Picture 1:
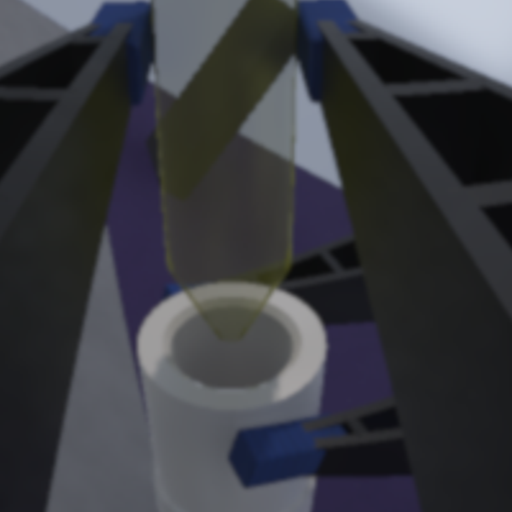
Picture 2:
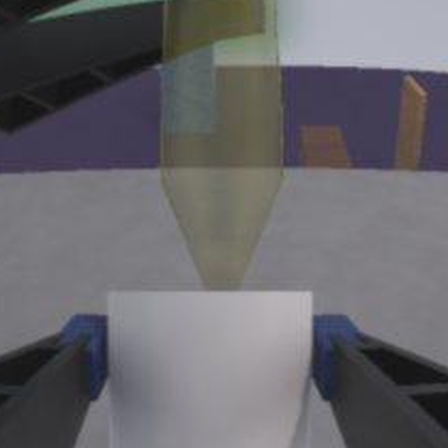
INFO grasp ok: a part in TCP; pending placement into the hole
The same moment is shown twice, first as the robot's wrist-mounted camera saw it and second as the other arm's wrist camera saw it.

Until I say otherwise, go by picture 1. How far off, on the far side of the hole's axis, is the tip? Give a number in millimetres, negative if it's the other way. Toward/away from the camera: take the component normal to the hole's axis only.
2.7
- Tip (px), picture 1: (230, 332)
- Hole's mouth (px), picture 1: (231, 340)
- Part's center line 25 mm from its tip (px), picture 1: (228, 257)
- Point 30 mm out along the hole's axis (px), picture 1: (230, 248)
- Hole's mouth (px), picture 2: (210, 292)
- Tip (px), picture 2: (222, 291)
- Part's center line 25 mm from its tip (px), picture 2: (221, 180)
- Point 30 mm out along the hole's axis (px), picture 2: (210, 161)
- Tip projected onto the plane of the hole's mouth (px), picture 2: (222, 292)
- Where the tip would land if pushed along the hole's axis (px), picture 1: (230, 332)
